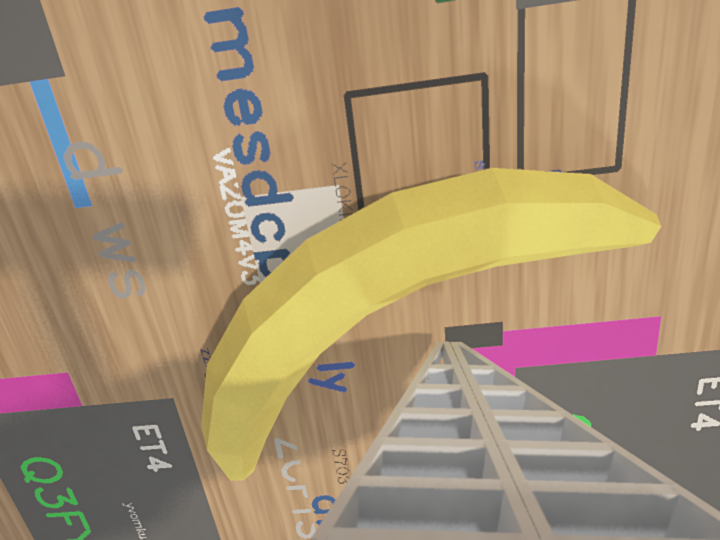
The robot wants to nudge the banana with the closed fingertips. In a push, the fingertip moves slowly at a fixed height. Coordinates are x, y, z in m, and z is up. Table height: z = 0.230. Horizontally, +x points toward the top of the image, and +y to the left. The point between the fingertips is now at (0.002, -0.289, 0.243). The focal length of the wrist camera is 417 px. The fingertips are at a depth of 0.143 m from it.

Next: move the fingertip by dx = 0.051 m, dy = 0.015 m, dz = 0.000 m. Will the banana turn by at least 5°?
Yes

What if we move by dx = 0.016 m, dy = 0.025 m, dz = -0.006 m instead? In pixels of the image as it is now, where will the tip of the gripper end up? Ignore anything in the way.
(375, 298)
